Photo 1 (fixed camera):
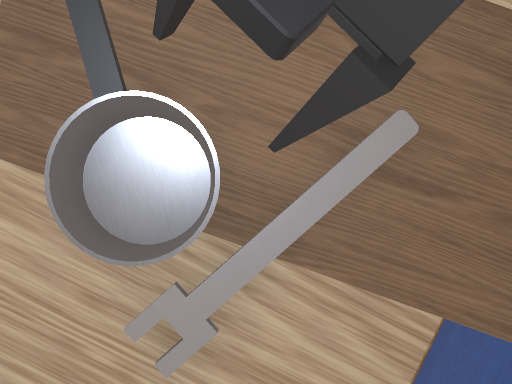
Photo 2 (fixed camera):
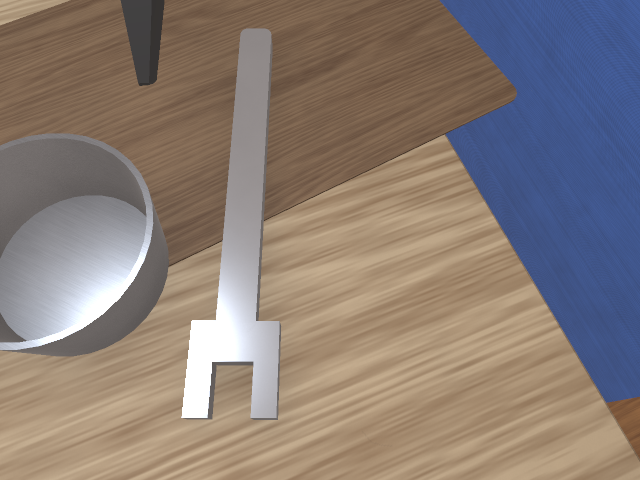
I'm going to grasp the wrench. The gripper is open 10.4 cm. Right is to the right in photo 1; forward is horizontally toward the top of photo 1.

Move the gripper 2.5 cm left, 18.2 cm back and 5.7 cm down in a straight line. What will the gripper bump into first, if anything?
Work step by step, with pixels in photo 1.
Path of the gripper's tip: (219, 89) to (191, 333)
Height above the table: 6.7 cm to 1.0 cm
After 3.9 cm, a finger hits the pan at (157, 95).
Answer: The pan
